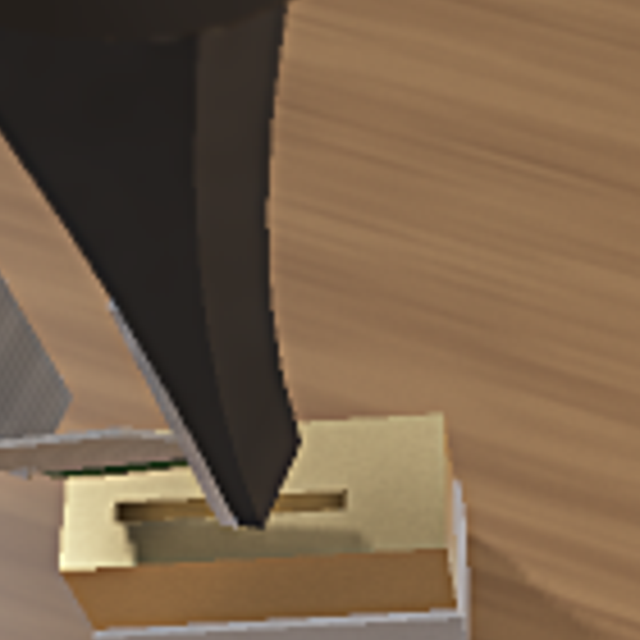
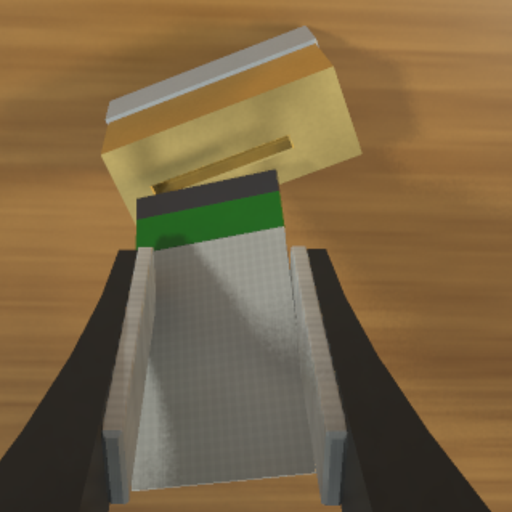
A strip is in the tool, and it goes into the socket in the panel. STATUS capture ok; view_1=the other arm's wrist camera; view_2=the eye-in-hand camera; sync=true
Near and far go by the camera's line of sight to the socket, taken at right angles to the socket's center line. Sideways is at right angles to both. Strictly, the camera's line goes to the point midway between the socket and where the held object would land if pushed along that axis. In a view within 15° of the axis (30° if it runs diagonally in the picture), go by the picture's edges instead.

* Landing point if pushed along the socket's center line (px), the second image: [203, 167]

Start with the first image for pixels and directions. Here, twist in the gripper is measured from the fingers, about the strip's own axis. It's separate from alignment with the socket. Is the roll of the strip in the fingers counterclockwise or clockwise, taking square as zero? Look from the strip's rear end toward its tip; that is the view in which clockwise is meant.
Counterclockwise
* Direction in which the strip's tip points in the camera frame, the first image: [0.20, -0.07, 0.98]
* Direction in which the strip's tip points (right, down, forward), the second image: [-0.04, -0.80, 0.60]
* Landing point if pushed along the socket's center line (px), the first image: [204, 496]

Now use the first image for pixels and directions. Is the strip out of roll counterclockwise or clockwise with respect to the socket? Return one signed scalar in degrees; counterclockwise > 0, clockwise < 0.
-1.0
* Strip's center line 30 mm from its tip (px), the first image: [58, 451]

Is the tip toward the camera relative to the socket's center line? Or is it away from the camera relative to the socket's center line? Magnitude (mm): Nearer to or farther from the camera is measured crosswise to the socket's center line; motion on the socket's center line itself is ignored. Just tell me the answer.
Away, 2.3 mm

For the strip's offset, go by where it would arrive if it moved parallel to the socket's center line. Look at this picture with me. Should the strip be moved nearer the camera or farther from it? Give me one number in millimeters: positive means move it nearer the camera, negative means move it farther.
+2.3 mm
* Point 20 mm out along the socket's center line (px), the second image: [232, 228]
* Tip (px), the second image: [205, 185]
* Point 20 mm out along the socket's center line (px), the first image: [190, 401]
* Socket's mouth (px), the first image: [230, 505]

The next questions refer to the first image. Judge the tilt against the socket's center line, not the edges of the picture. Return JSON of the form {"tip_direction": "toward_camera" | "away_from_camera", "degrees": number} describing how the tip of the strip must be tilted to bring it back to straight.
{"tip_direction": "toward_camera", "degrees": 24.8}

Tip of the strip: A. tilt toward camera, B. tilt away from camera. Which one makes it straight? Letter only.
A
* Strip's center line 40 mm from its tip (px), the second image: [220, 459]

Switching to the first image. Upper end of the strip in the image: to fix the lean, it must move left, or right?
right

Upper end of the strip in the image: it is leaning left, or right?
left
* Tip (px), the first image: [190, 462]
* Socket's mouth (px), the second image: [222, 167]

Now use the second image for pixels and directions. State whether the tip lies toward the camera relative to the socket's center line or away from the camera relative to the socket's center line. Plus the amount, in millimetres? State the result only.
Toward, 0.6 mm

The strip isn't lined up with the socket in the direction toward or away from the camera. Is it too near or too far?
Too near
